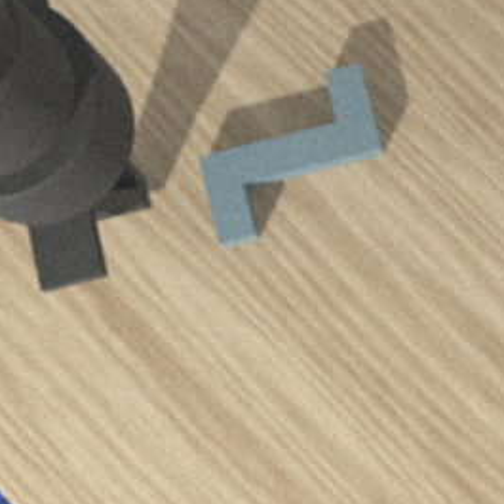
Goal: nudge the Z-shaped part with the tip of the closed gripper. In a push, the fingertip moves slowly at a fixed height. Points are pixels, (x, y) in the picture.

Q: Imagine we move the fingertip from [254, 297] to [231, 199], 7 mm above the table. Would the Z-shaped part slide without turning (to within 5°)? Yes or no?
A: No
